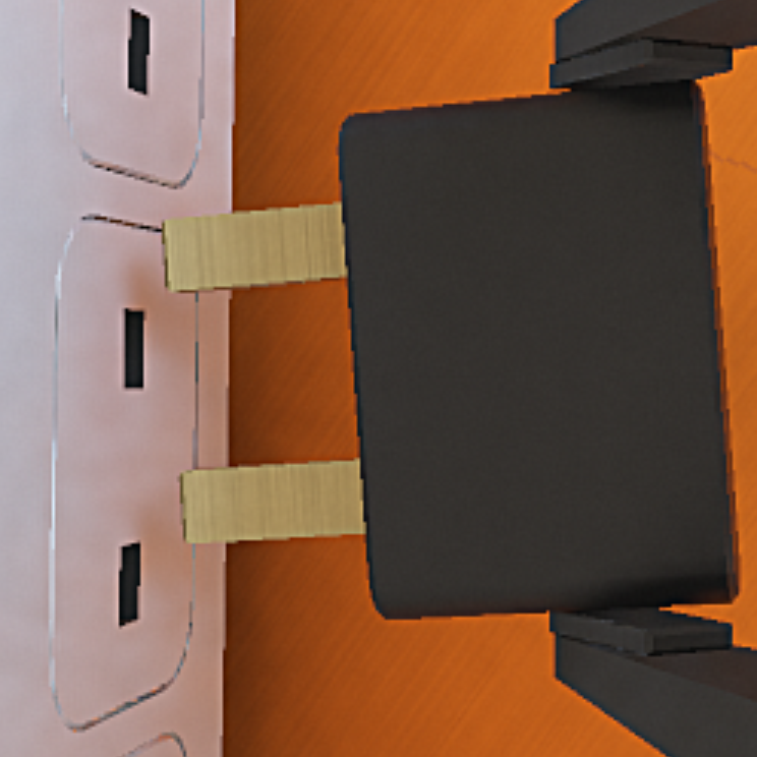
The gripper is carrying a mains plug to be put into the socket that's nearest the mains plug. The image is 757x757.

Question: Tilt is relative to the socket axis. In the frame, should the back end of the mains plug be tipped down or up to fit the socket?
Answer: down
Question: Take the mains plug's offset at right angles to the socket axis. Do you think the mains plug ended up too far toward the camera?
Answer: Yes
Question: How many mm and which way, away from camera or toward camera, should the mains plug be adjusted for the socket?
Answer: 9.2 mm away from the camera.
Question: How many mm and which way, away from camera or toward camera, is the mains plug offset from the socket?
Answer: 9.2 mm toward the camera.
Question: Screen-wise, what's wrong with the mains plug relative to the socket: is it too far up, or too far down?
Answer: It's too far up on the screen.
